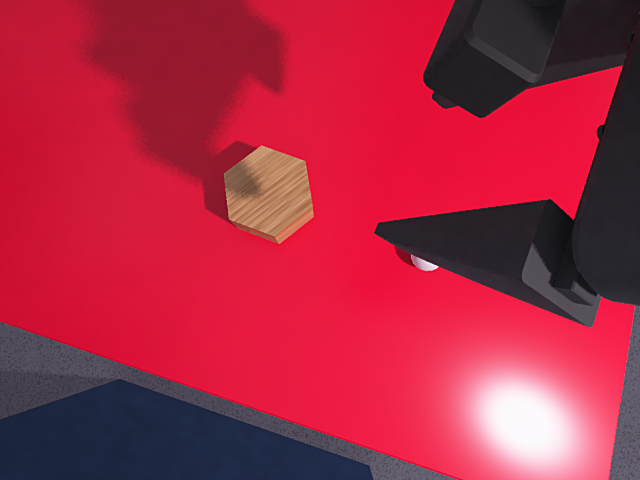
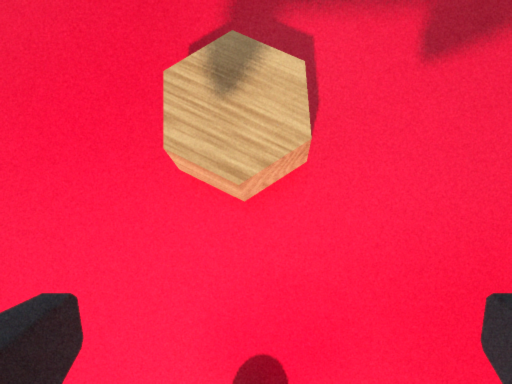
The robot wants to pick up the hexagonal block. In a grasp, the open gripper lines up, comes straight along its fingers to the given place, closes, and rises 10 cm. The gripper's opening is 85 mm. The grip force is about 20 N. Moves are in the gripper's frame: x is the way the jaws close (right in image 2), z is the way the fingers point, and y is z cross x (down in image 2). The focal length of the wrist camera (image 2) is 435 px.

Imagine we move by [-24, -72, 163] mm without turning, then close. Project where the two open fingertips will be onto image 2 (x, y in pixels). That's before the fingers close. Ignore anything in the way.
[149, 28] and [310, 23]

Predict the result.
The fingers miss it, and close on air.

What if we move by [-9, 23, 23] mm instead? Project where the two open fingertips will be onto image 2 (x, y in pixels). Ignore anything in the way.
[95, 343] and [401, 344]
